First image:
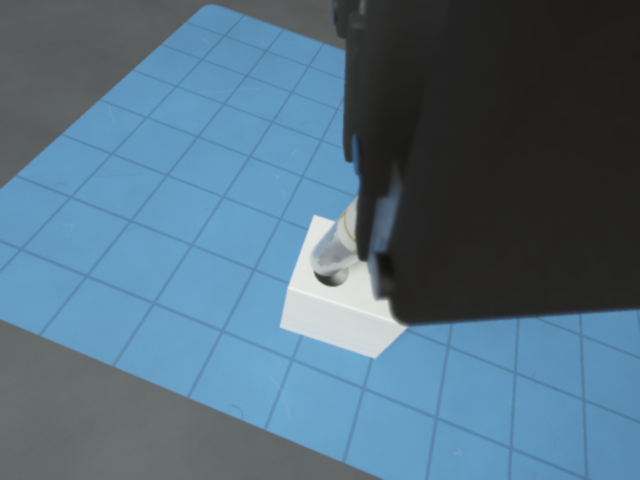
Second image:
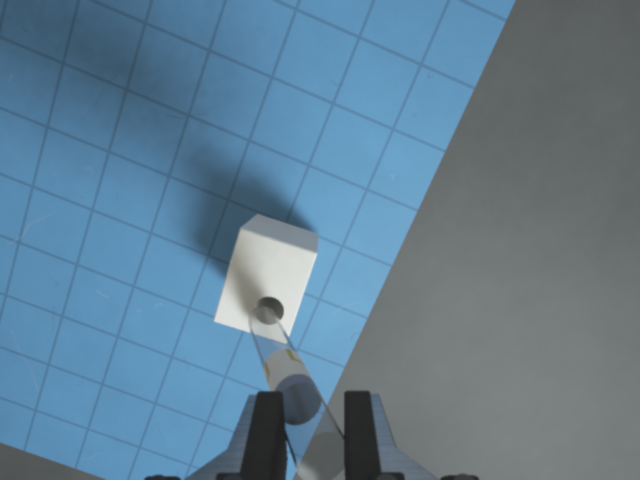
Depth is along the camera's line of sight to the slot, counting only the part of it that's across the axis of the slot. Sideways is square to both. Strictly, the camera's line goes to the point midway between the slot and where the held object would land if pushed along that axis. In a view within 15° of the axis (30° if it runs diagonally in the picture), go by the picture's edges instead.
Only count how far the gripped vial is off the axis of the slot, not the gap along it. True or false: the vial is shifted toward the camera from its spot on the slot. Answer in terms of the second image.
False
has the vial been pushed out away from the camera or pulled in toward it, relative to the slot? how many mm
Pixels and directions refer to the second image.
pushed out away from the camera, 3.4 mm
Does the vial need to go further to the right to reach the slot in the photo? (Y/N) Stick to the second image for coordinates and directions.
Y
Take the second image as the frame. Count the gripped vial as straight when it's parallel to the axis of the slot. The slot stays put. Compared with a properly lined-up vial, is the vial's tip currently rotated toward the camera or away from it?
The tip is rotated 8.8° away from the camera.
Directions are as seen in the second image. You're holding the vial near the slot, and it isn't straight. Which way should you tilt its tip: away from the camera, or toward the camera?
toward
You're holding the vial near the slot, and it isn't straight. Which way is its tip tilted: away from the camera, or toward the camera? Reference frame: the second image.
away
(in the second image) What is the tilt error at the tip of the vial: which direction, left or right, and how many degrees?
Left, 16.4°
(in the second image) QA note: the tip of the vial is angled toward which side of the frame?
Left
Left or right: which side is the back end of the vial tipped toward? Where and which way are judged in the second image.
Right
